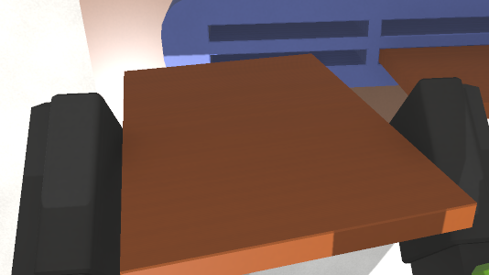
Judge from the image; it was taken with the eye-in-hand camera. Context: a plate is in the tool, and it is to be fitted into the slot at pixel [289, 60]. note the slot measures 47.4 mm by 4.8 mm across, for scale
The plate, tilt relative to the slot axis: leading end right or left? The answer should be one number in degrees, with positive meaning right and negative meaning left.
-10
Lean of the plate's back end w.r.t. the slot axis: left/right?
right
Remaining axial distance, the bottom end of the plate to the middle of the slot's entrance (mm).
23 mm
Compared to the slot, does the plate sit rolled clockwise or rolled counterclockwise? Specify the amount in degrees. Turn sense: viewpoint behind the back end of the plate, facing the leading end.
0°
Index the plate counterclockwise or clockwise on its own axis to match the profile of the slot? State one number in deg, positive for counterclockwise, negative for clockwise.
0
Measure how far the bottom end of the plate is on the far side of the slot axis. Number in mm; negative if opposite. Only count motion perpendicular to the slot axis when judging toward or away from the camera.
-9
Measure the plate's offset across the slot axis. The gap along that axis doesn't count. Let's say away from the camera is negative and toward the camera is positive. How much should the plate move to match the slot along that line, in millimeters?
-9 mm
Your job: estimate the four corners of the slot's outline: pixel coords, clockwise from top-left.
[210, 55], [367, 49], [366, 64], [211, 70]
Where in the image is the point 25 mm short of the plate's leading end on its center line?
[243, 108]
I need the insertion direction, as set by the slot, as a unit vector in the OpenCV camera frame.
[-0.11, -0.45, 0.89]
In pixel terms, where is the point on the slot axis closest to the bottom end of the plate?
[300, 88]
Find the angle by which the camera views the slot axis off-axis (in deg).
20
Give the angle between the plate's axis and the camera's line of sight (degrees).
21
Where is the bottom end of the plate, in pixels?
[222, 69]
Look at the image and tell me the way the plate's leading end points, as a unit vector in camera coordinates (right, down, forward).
[-0.28, -0.43, 0.86]
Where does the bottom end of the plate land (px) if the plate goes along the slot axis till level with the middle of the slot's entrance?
[223, 42]
